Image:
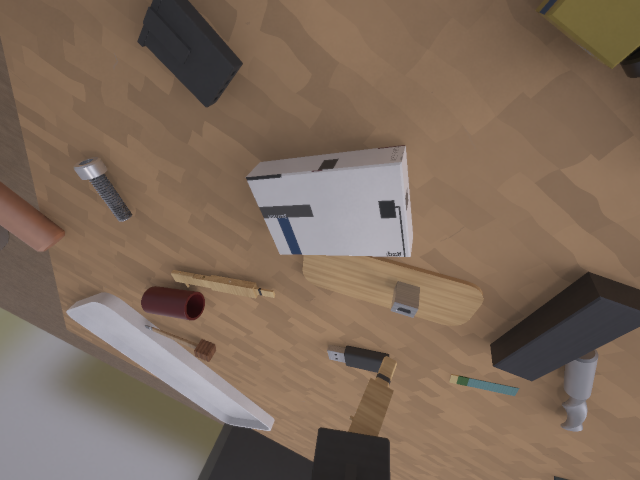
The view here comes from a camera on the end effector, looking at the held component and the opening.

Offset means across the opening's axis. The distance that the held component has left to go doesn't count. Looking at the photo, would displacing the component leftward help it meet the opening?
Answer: No
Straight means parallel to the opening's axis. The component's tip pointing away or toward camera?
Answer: away
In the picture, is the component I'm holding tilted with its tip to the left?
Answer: No
